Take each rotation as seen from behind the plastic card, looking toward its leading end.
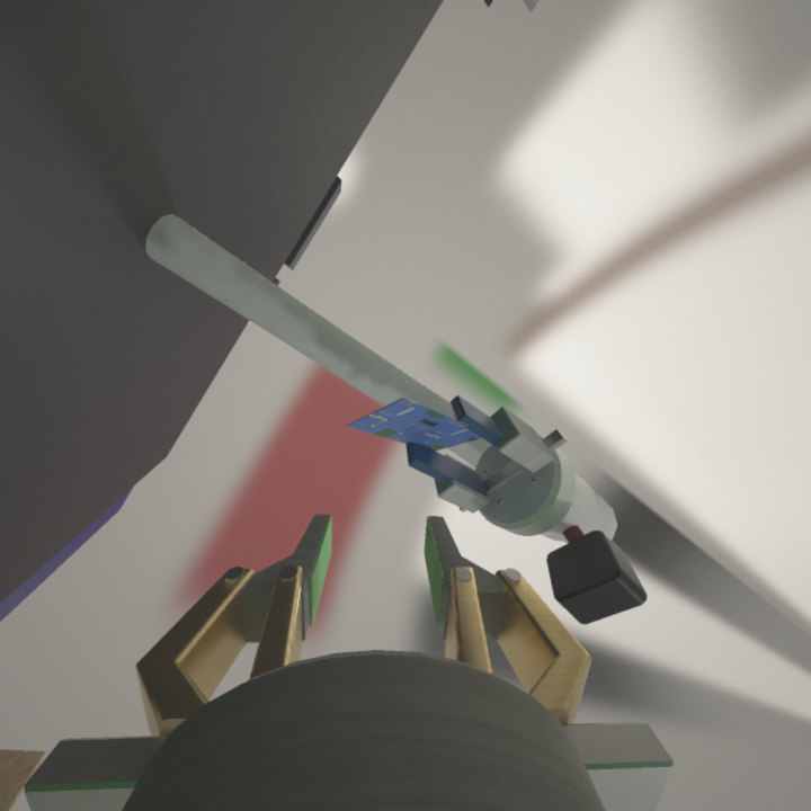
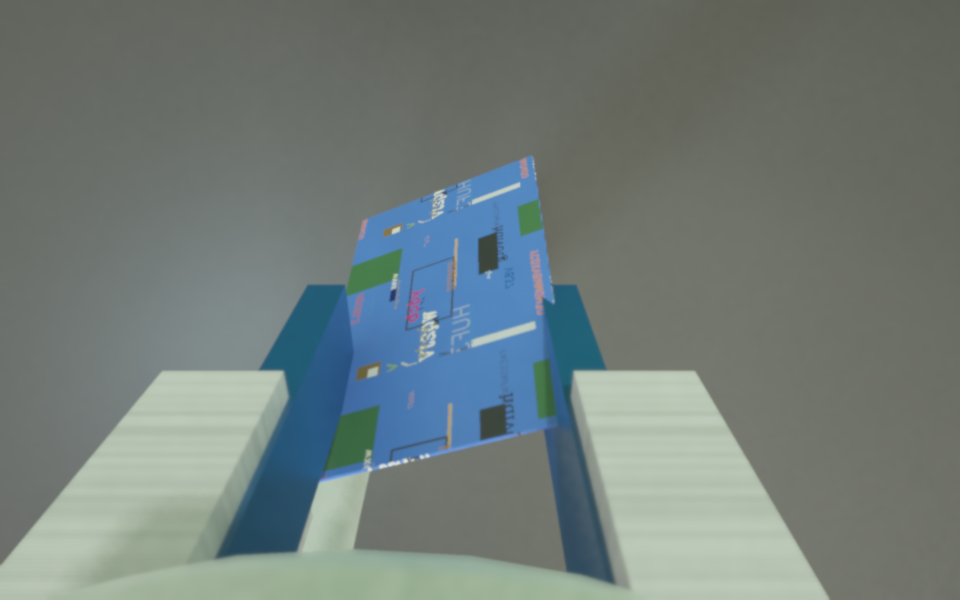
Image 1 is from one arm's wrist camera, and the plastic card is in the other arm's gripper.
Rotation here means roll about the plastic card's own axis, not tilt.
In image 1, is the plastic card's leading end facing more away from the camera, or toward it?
Toward

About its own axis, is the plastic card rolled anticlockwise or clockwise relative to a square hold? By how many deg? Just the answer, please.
24° anticlockwise

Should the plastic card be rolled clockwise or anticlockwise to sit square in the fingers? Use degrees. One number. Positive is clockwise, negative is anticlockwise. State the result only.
24

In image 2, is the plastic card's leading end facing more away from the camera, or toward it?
Away
